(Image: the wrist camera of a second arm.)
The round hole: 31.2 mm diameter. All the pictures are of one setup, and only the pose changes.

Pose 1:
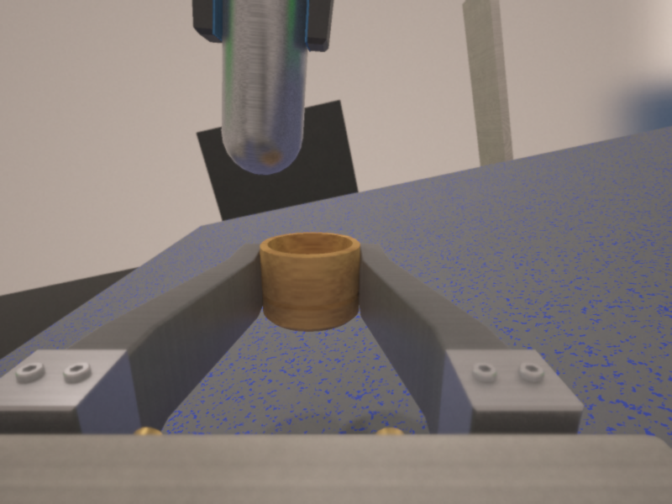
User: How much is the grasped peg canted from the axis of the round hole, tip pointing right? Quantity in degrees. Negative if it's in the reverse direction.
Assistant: -5
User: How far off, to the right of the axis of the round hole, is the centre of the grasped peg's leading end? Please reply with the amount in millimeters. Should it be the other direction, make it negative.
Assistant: -18
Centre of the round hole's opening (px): (310, 242)

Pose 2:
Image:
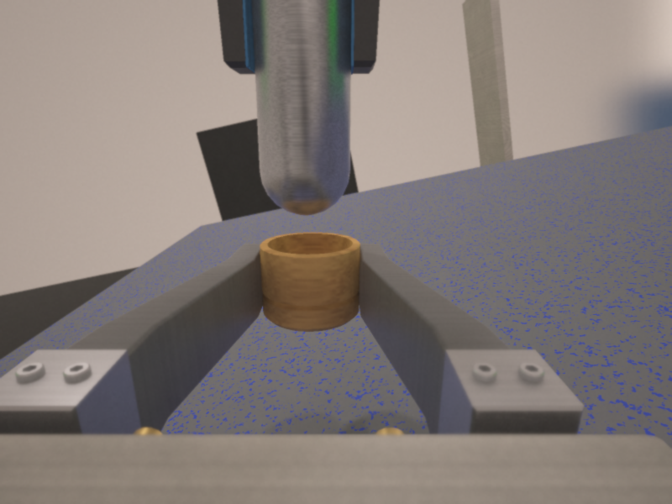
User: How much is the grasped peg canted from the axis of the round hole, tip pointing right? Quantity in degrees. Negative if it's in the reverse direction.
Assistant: 0
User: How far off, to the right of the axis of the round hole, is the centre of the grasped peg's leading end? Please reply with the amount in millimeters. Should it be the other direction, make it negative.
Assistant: -1
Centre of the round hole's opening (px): (310, 242)

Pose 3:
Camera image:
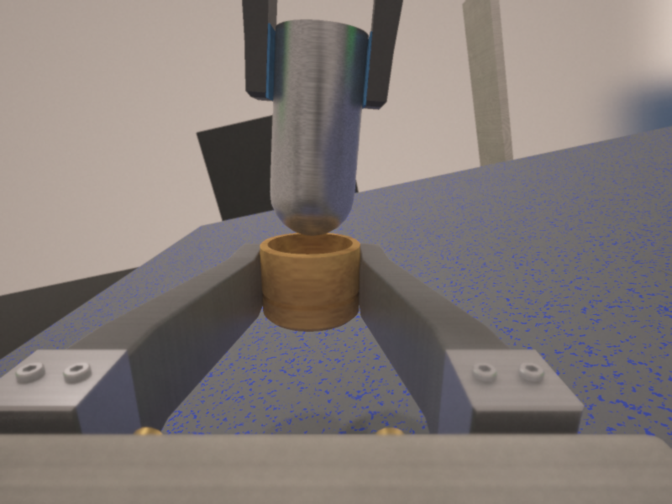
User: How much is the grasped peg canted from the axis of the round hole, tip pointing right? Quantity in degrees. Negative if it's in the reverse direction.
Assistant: -4
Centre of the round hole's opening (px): (310, 242)

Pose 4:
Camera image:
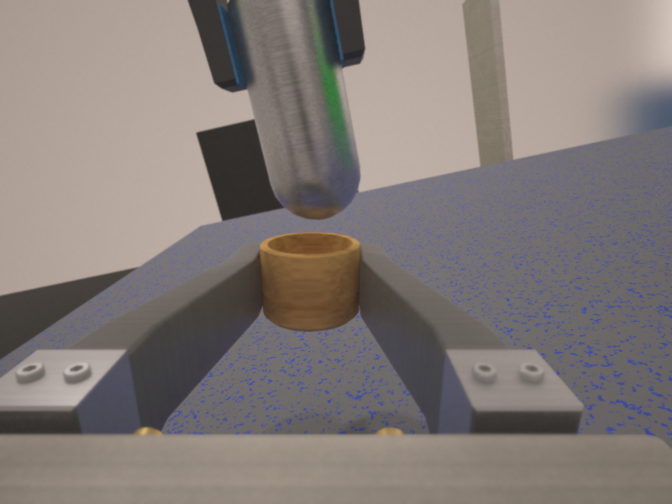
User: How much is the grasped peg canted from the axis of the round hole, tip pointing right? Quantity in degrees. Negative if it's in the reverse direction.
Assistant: 12
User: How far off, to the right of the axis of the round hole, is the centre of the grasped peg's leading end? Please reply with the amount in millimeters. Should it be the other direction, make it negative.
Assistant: 5
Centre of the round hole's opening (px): (310, 242)

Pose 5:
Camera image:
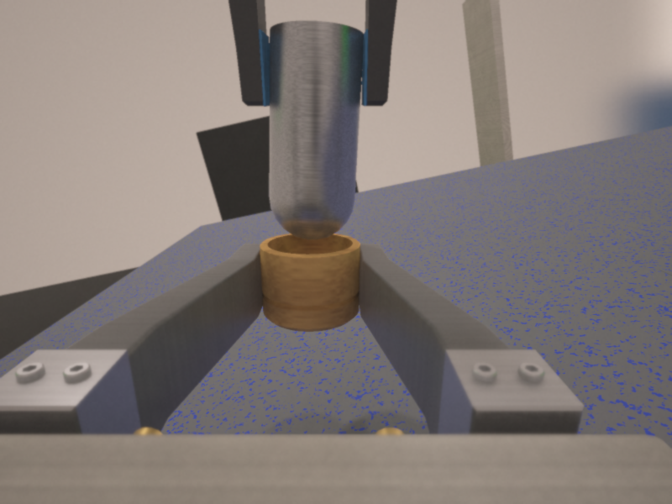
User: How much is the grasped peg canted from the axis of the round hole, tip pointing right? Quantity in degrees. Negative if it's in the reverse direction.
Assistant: -3
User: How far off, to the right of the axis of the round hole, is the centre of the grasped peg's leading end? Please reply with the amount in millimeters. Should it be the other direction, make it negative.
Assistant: 0
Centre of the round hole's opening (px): (310, 242)

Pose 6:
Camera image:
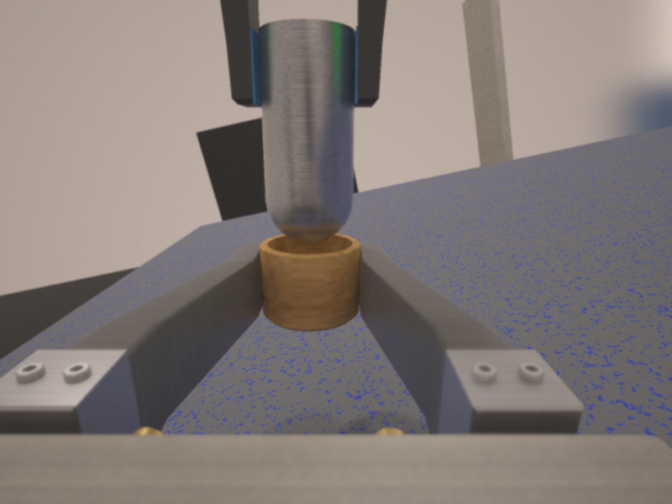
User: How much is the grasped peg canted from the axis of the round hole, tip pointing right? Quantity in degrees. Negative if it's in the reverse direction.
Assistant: 0
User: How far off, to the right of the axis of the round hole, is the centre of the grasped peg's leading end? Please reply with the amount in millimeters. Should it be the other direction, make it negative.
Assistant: 0
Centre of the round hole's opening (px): (310, 242)

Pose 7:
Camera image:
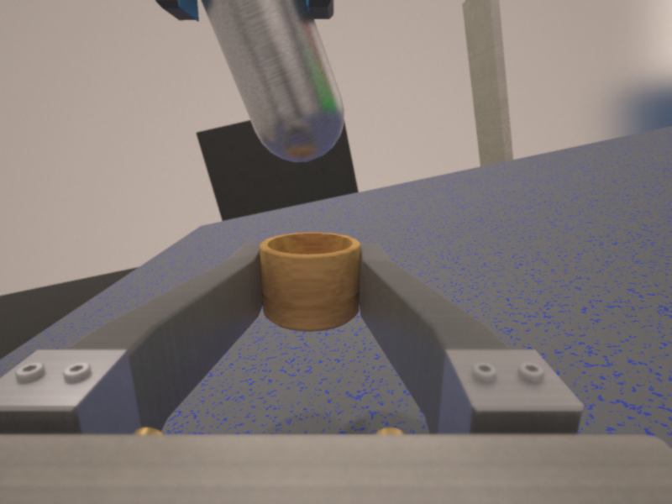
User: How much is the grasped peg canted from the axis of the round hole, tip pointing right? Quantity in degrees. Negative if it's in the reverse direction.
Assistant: 21
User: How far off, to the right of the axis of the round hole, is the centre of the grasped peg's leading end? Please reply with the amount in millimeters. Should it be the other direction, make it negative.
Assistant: 2
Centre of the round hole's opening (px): (310, 242)

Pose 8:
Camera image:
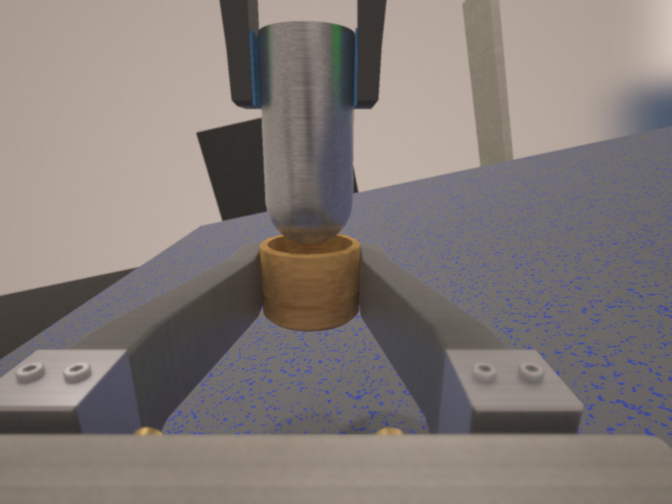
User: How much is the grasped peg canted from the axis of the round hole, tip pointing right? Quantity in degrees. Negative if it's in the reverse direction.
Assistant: 0
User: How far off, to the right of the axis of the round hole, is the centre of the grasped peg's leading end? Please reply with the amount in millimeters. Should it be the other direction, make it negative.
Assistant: 0
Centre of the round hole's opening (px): (310, 242)
